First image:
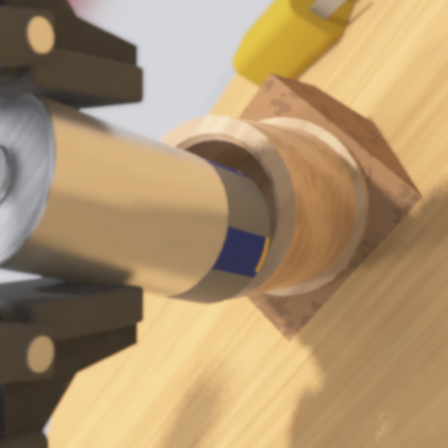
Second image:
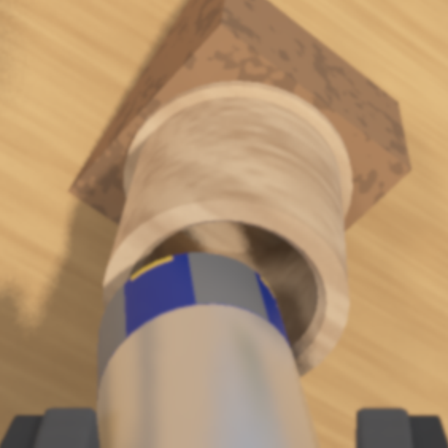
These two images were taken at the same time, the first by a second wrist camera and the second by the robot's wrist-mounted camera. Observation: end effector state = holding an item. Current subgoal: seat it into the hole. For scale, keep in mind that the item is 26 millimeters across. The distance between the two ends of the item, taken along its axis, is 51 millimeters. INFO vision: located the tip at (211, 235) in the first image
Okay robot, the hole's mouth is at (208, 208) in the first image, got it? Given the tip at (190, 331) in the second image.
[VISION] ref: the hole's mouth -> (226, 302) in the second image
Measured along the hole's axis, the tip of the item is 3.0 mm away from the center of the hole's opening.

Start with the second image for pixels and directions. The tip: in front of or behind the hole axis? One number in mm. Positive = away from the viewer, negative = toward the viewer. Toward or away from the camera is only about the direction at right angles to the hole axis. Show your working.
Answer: The second image: tip at (190, 331), hole at (226, 302)
The first image: tip at (211, 235), hole at (208, 208)
Let g be the gap along the axis, d the offset away from the second image's camera, and s the offset to the right in the second image
s ≈ -4.6 mm
In the second image it looks 4.3 mm out along the axis: 0.67 g + 0.74 d + 0.02 s = 4.3
In the first image it looks -0.4 mm out along the axis: 0.53 g - 0.84 d - 0.15 s = -0.4
Solving: g = 3.0 mm, d = 3.2 mm
=> 3.2
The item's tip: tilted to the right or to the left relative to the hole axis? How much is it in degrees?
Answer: 11 degrees left
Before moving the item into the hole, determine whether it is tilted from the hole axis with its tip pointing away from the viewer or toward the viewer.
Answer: Away
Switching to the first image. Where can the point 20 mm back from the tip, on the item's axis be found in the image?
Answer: (139, 215)
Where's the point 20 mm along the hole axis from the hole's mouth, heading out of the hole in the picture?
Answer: (147, 210)
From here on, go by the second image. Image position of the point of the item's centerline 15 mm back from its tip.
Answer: (201, 404)
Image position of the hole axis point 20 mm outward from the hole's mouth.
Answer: (214, 416)
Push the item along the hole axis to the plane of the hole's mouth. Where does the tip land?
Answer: (192, 316)
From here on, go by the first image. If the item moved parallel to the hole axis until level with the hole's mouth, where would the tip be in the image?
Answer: (219, 234)
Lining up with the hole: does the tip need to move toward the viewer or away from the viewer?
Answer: Away
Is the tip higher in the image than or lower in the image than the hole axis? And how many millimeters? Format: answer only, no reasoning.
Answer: 5.2 mm lower
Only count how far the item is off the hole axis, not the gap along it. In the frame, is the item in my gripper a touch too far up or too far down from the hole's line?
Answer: down
